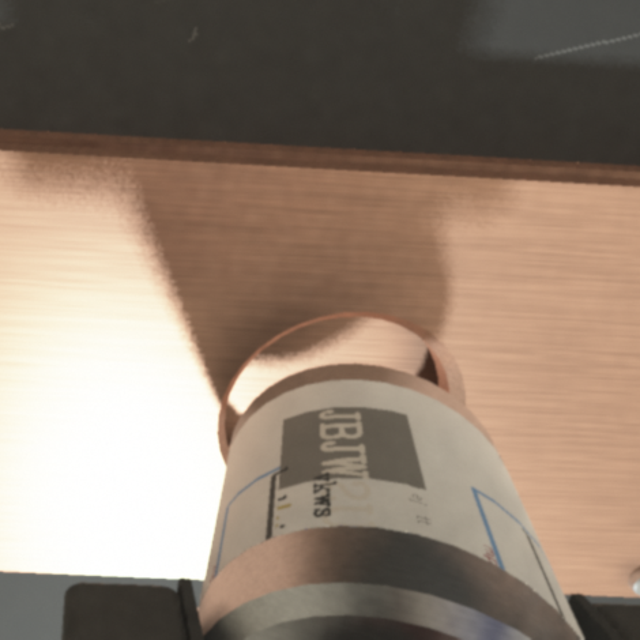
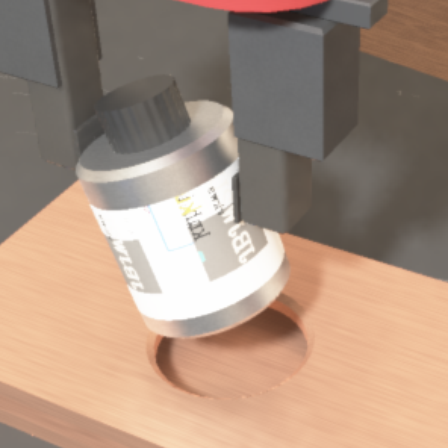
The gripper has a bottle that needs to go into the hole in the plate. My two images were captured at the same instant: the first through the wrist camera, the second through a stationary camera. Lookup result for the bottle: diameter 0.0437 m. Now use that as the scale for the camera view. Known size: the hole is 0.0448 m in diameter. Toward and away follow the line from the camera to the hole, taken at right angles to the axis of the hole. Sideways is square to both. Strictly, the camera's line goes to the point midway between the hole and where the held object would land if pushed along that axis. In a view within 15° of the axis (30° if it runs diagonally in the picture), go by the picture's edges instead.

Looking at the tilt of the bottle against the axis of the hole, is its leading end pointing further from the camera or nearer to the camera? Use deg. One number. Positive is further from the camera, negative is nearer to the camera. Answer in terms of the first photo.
13

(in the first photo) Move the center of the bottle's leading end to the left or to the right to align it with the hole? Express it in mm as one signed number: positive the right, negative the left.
2.1

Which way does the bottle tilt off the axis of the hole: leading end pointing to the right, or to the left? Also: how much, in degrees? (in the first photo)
right, 15°

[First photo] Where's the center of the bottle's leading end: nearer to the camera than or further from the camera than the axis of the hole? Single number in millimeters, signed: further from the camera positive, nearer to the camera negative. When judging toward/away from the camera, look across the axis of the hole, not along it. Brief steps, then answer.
The first photo: leading end at (356, 469), hole at (340, 422)
The second photo: leading end at (219, 296), hole at (230, 337)
Let g be the gap along the axis, d the offset away from the first photo's camera, and s the offset to the right in the first photo
s ≈ -2.1 mm
In the first photo it looks 8.1 mm out along the axis: 0.67 g + 0.74 d + 0.01 s = 8.1
In the second photo it looks 11.8 mm out along the axis: 0.73 g - 0.68 d + 0.03 s = 11.8
Solving: g = 14.4 mm, d = -2.0 mm
Answer: -2.0
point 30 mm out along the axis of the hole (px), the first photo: (416, 541)
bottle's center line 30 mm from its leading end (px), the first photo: (371, 605)
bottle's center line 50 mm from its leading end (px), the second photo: (153, 139)
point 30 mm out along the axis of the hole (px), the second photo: (223, 257)
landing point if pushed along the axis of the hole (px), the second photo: (223, 333)
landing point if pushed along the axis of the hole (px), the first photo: (326, 419)
